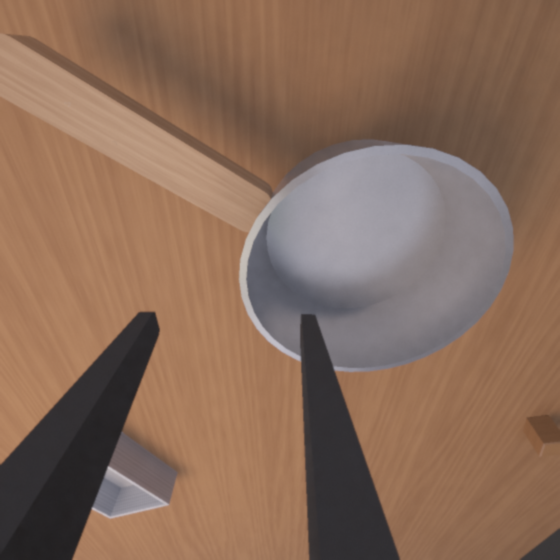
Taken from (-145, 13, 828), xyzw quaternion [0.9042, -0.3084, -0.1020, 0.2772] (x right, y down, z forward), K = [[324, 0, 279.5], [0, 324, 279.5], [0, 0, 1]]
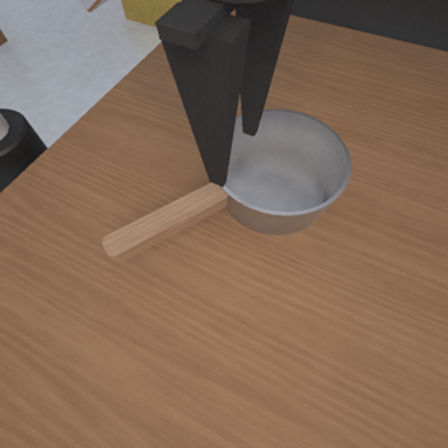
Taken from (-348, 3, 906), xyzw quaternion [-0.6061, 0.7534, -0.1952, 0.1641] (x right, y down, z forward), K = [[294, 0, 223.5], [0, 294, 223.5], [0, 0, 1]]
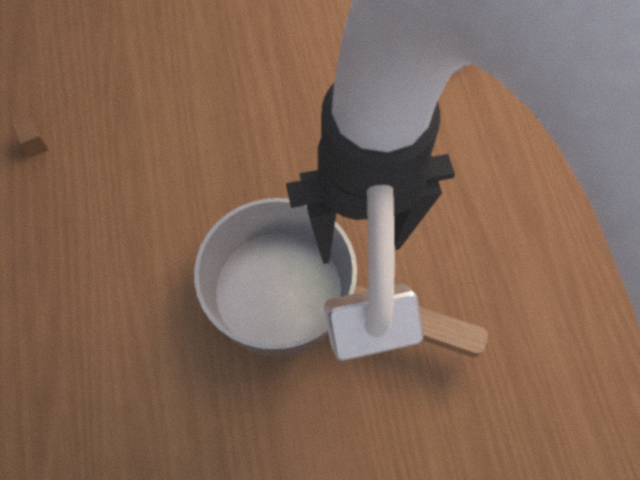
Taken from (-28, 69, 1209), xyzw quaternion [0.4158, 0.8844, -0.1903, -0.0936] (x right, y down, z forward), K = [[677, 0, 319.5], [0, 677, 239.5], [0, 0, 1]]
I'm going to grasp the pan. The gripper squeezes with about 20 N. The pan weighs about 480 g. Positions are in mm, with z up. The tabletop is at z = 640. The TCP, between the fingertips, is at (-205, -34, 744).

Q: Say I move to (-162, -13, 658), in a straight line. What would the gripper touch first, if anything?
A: The pan

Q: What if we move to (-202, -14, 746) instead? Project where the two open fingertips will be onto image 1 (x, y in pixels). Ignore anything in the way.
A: (113, 280) and (271, 282)
